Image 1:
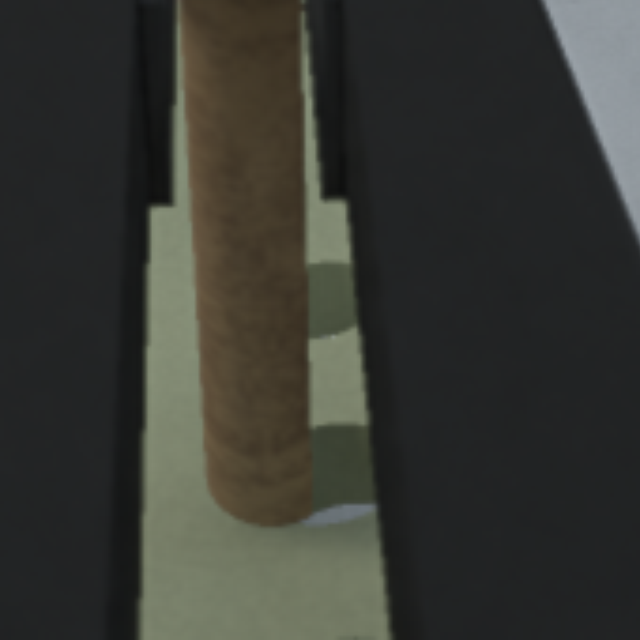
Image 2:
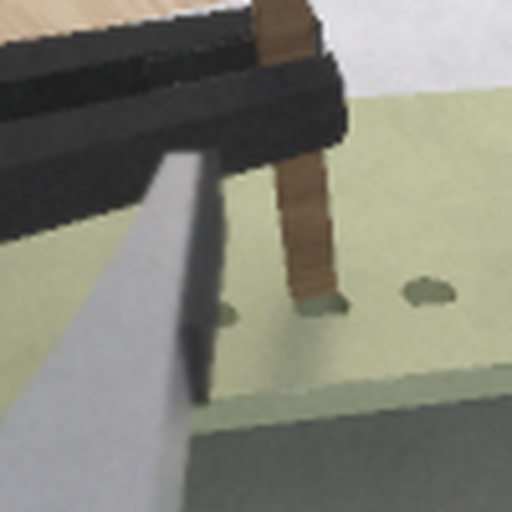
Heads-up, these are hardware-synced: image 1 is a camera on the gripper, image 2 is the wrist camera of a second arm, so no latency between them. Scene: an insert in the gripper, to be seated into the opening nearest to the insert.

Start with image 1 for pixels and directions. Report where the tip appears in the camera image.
[271, 472]
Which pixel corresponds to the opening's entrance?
[329, 472]
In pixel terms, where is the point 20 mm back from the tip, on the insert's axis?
[263, 222]
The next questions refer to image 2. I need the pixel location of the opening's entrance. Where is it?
[321, 305]
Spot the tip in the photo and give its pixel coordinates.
[313, 287]
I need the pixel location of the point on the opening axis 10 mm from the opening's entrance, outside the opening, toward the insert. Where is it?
[326, 254]
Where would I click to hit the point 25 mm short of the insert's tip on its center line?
[300, 176]
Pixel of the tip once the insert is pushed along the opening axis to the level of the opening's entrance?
[312, 293]
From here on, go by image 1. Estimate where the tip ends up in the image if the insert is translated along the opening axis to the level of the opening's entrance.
[275, 487]
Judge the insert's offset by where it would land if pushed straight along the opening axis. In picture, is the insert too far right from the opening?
No
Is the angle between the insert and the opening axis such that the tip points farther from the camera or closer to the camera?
farther
